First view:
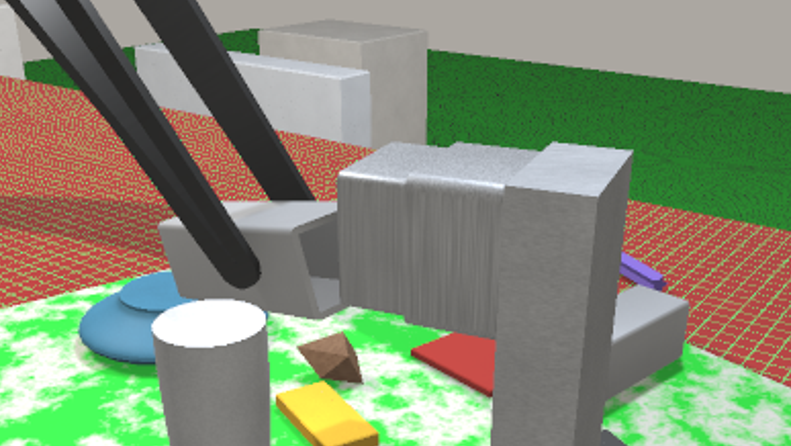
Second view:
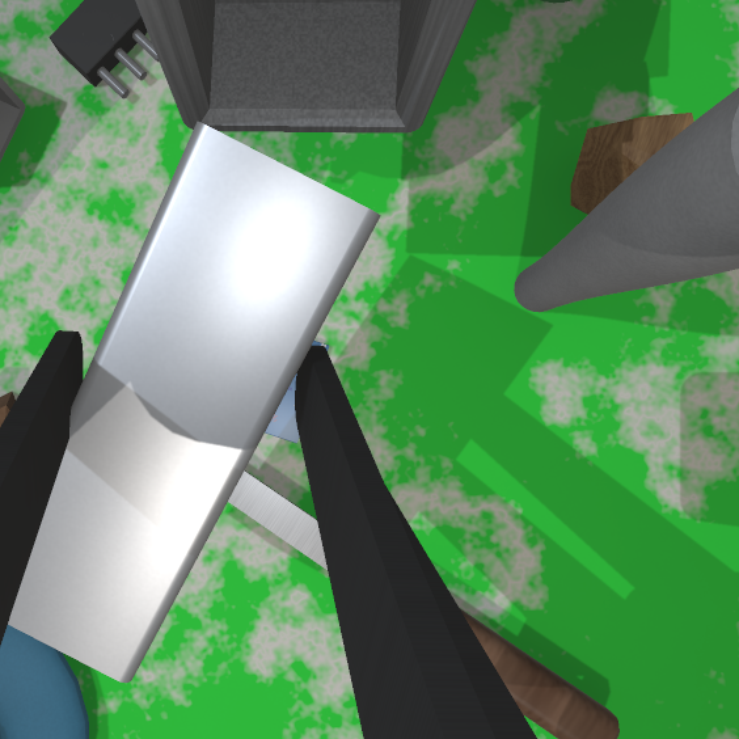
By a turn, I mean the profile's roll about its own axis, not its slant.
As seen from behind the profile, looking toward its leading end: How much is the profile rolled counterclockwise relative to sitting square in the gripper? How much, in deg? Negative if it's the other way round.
11
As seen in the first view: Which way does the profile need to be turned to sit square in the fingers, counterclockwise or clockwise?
Counterclockwise
